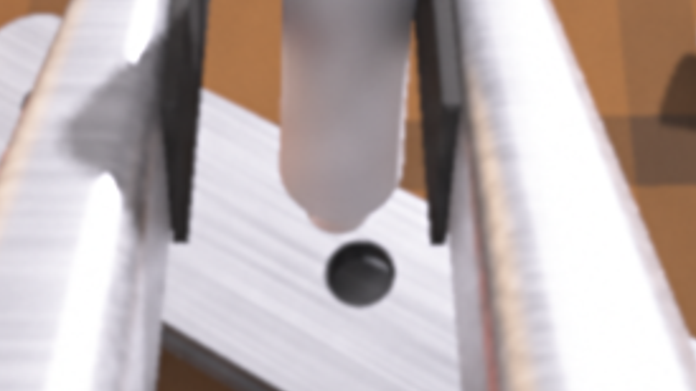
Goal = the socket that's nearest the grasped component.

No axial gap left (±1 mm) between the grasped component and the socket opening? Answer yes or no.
no
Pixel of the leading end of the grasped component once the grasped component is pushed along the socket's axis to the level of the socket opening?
(356, 289)
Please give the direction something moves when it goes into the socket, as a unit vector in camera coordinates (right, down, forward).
[0.10, 0.53, 0.84]
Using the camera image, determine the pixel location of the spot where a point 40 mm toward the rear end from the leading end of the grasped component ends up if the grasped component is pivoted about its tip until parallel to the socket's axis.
(302, 32)
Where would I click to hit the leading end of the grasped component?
(337, 203)
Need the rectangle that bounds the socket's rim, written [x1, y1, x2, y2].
[325, 241, 394, 306]
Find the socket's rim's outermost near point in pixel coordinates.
(366, 305)
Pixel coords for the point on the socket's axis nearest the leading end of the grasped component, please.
(342, 184)
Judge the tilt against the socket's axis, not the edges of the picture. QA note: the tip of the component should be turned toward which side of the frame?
Right
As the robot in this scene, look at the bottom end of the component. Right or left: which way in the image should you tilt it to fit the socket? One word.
right
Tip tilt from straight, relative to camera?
2° away from the camera.
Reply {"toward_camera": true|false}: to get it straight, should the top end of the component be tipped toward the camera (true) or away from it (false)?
{"toward_camera": false}
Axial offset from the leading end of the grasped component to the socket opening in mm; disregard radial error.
29 mm
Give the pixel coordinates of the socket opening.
(360, 273)
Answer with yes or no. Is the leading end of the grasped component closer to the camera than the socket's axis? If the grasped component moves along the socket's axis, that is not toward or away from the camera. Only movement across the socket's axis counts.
yes
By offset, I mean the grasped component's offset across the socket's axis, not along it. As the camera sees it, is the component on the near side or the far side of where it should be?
the near side
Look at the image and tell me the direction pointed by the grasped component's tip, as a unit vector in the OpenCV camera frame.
[-0.01, 0.52, 0.86]
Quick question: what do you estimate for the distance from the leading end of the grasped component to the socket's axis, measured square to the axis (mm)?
2 mm
